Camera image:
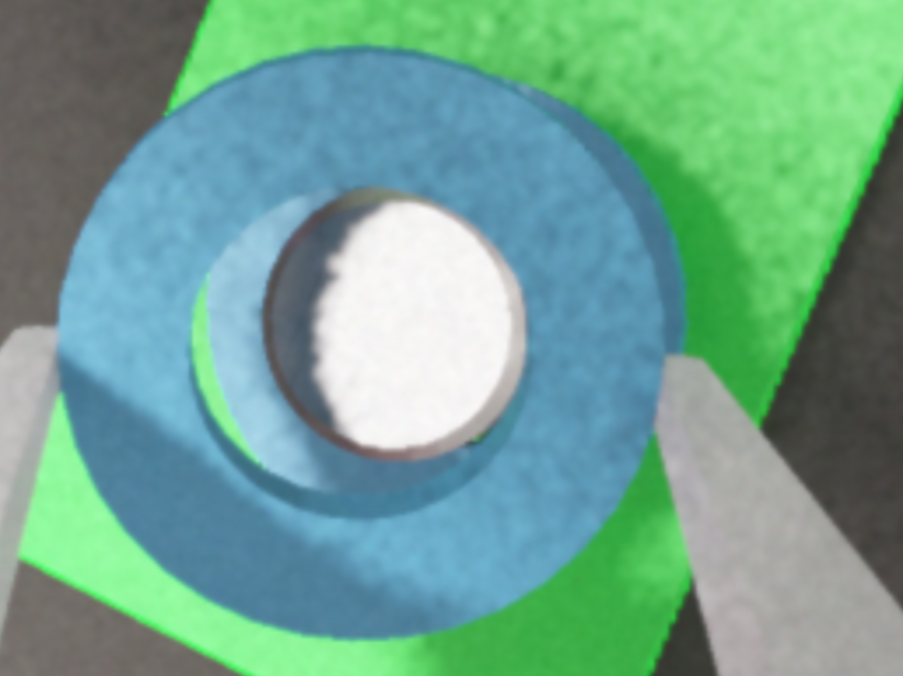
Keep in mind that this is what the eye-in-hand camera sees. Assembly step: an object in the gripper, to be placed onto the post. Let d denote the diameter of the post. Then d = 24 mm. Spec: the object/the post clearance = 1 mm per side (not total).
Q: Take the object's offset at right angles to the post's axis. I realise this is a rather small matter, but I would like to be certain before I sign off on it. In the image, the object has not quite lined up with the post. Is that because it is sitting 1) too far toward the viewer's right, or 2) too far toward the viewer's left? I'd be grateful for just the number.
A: 1
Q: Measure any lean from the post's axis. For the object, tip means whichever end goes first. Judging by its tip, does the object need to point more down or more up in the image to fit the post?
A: down
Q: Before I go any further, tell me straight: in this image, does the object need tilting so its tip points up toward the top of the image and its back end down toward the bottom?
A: No
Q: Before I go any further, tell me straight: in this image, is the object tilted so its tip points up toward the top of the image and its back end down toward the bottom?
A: Yes
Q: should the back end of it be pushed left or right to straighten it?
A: left
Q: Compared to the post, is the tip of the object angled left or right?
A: Left.
